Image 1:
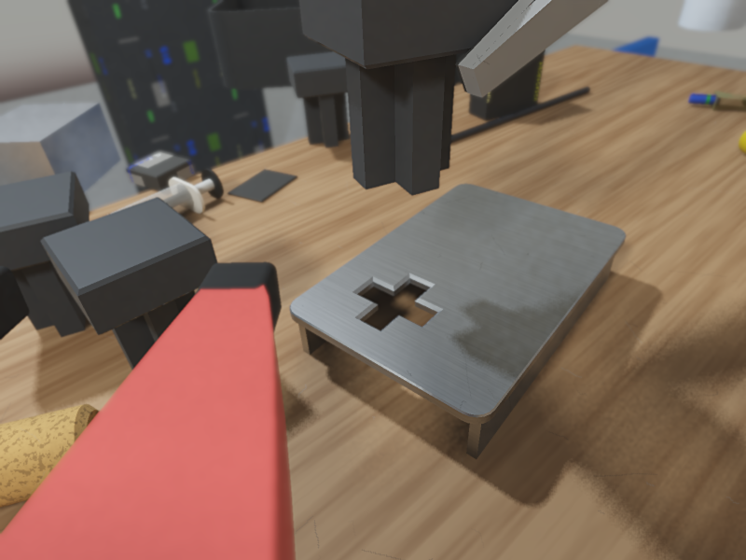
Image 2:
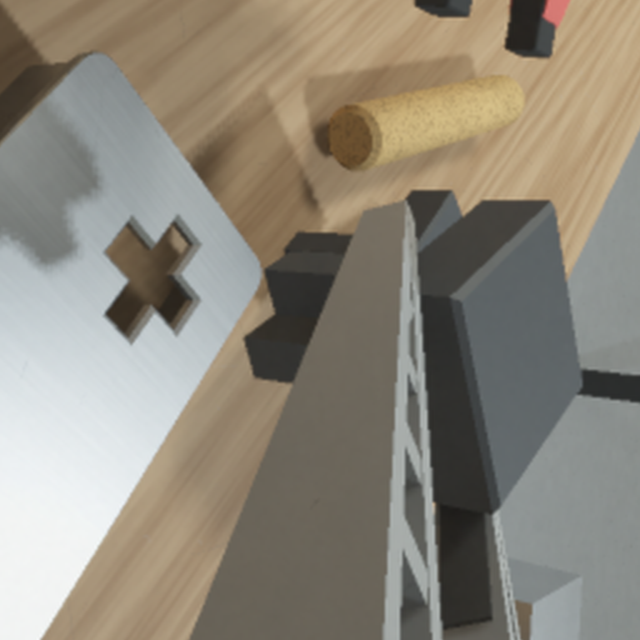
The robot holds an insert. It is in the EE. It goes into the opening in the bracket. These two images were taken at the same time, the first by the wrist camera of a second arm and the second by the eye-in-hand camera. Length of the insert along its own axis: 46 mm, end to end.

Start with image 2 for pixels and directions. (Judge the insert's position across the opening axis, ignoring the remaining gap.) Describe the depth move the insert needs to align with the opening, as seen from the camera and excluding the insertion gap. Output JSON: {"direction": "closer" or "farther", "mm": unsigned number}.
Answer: {"direction": "farther", "mm": 1.9}
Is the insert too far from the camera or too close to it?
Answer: Too close to the camera, by 1.9 mm.
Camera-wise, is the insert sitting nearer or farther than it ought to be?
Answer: nearer
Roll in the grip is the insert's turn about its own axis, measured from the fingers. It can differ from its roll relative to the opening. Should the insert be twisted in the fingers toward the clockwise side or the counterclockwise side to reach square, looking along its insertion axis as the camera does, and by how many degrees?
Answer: the counterclockwise side, 11 degrees
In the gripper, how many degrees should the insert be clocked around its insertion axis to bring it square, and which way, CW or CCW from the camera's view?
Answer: 11° CCW
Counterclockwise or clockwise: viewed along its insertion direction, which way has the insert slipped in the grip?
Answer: It has slipped clockwise in the grip.
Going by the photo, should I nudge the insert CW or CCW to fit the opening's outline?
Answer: Nudge it 24° CCW.
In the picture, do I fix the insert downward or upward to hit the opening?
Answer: Fix it upward in the picture.
